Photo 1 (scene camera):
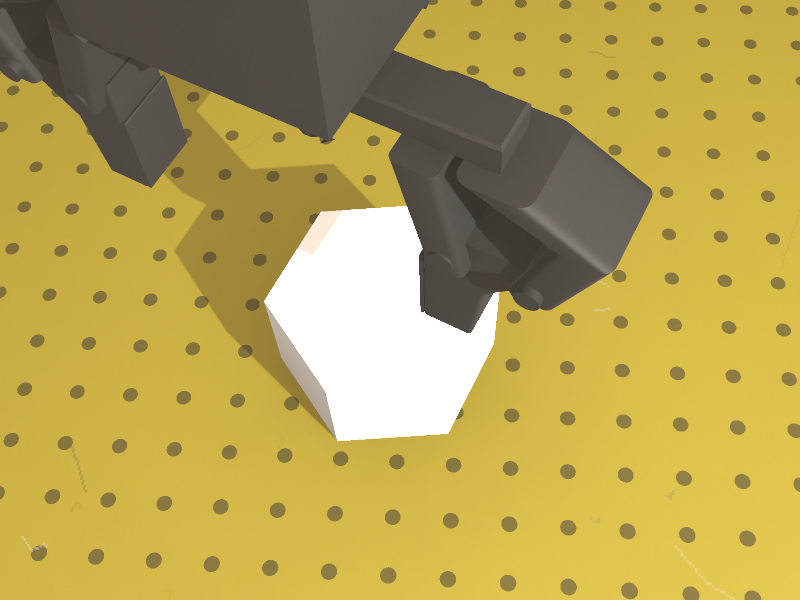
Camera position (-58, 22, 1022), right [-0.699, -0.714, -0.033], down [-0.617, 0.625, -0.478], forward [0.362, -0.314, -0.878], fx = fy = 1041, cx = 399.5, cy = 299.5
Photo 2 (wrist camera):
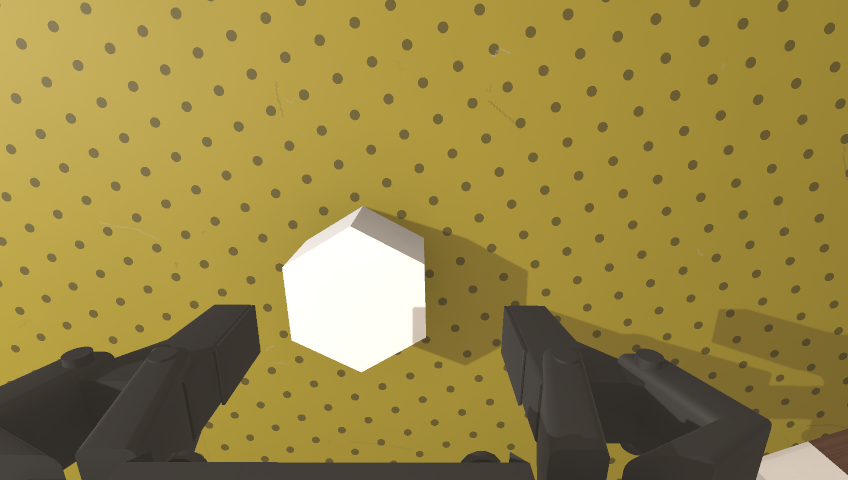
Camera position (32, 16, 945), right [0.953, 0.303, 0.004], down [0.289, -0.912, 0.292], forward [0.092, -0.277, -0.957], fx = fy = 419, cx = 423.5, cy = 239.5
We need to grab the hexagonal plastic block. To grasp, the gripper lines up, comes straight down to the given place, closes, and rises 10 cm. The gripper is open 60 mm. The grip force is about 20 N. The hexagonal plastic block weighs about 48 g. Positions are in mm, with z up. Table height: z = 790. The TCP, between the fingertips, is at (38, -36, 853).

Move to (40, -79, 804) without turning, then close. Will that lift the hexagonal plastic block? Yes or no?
No

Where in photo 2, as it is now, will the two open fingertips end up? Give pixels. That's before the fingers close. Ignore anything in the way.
(291, 361) and (445, 362)

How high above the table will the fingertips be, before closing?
14 mm

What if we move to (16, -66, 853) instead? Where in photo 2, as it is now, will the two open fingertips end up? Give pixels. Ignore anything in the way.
(152, 404) and (382, 405)

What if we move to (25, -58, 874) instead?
(142, 450) and (428, 450)

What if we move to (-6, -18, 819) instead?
(168, 182) and (367, 183)

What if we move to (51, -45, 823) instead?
(329, 317) and (513, 318)

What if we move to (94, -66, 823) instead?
(434, 402) and (607, 403)
